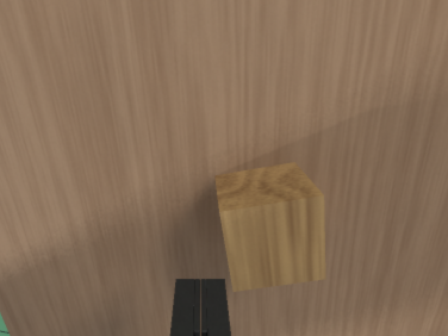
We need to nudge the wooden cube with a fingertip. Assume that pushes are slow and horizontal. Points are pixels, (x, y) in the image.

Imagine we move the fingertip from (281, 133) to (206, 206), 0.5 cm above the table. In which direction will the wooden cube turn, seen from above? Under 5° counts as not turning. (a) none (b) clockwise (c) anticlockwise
c
